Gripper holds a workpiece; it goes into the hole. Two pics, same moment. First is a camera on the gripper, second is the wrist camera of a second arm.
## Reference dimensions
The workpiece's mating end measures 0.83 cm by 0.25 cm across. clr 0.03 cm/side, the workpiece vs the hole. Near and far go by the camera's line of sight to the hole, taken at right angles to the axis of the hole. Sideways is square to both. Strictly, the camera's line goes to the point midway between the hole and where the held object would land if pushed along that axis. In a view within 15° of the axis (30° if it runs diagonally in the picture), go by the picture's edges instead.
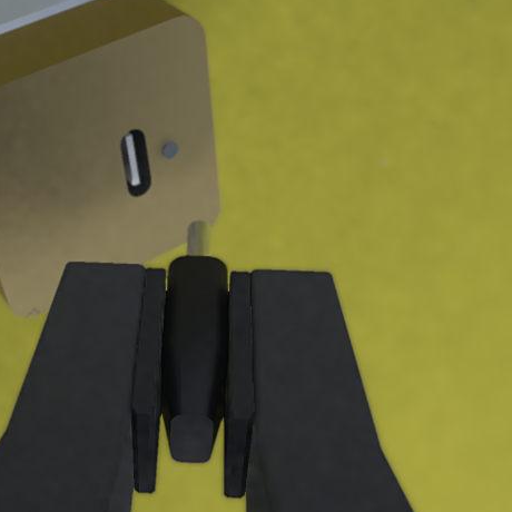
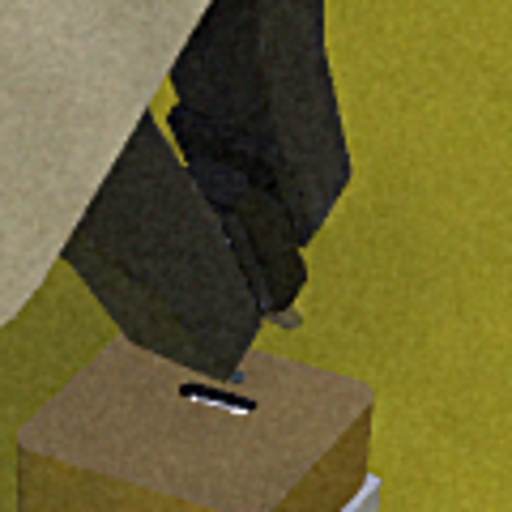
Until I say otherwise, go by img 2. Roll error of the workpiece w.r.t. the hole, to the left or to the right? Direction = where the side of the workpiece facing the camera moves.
left

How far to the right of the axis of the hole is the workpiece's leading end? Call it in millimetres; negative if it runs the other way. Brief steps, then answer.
Tip at (268, 309), hole at (217, 397)
Gap along the axis ≈ 11.6 mm
Pushed straight in, it lands at (261, 409)
Its miss has a component of 44.7 px to the right
Scale that way ≈ 9.47 px/mm
Offset = 44.7 / 9.47 = 4.7 mm
Answer: 4.7

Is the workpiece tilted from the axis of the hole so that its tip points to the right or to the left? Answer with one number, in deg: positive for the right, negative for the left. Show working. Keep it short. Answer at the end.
Tip at (268, 309)
20 mm back along its center line: (225, 208)
If it were straight, that would be at (281, 124)
The difference has a component of 50.7 px to the left
At about 10.3 px/mm, that's 50.7 / 10.3 = 4.9 mm
Its tail end leans asin(4.9 / 20) = 14° that way, so its tip points to the right
Answer: 14

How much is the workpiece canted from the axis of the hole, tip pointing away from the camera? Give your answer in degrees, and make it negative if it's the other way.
32

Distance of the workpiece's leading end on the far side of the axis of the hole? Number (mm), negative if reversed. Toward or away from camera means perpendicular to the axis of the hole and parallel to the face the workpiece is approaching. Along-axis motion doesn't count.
-1.9

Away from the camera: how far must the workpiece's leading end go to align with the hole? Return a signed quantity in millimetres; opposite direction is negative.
1.9
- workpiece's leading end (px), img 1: (198, 249)
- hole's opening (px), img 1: (136, 163)
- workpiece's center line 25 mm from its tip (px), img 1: (191, 438)
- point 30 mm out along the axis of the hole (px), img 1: (304, 312)
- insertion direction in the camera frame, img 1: [-0.51, -0.52, 0.68]
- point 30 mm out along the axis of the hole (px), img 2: (232, 129)
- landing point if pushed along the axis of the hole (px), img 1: (144, 198)
